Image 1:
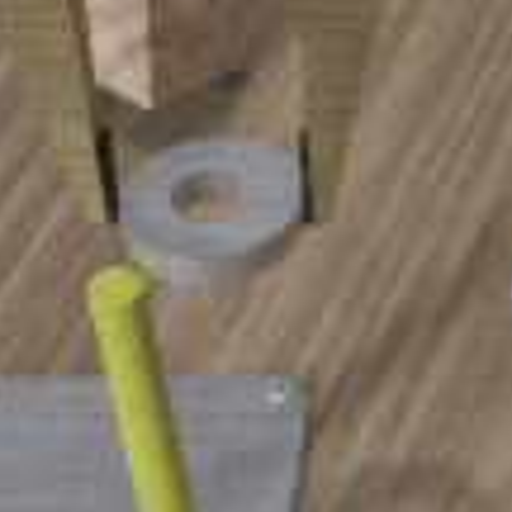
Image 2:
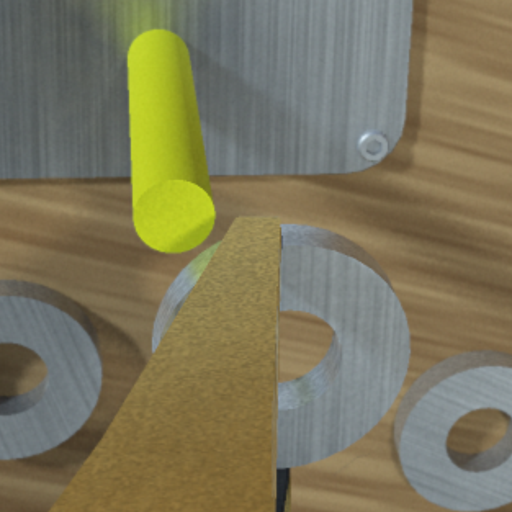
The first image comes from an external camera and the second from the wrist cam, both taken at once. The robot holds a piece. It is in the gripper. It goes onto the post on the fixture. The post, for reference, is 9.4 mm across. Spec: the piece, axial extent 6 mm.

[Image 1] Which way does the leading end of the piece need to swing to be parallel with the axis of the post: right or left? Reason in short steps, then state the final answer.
Leading end at x=216, y=224
10 mm back along its center line: x=208, y=178
If it were straight, that would be at x=206, y=179
The difference has a component of 1.7 px right
At about 6.16 px/mm, that's 1.7 / 6.16 = 0.3 mm
Its rear end leans asin(0.3 / 10) = 2° that way, so its leading end points left
Final answer: Right
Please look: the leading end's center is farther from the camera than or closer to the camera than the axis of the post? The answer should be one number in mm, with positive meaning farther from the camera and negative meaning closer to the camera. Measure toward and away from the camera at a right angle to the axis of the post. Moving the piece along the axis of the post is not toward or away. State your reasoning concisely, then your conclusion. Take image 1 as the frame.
Image 1: leading end at x=216, y=224, post at x=115, y=286
Image 2: leading end at x=278, y=335, post at x=174, y=216
Let g be the gap along the axis, d the offset away from image 1's camera, and s the offset to the right in image 1
s ≈ 18.3 mm
In image 1 it looks 6.1 mm out along the axis: 0.73 g + 0.68 d - 0.01 s = 6.1
In image 2 it looks 11.0 mm across the axis (right is positive): 0.98 d + 0.2 s = 11.0
Solving: g = 1.6 mm, d = 7.5 mm
Final answer: 7.5
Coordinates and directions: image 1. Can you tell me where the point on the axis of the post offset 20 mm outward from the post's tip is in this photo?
x=93, y=196
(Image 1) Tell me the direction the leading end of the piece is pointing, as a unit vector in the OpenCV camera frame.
[0.12, 0.72, 0.68]
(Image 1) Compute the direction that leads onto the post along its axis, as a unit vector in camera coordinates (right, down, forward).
[0.14, 0.70, 0.70]
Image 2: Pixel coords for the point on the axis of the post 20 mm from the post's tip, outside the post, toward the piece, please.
x=182, y=293
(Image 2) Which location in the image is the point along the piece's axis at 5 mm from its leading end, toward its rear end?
x=284, y=355
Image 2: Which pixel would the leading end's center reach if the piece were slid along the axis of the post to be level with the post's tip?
x=276, y=328
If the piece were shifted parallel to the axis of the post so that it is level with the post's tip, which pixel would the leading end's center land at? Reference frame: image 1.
x=217, y=232
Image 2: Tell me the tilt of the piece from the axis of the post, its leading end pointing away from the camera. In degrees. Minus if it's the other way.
-1
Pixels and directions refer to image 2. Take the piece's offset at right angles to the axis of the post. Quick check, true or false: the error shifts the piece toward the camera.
False
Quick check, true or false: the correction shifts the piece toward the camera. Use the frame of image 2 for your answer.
True
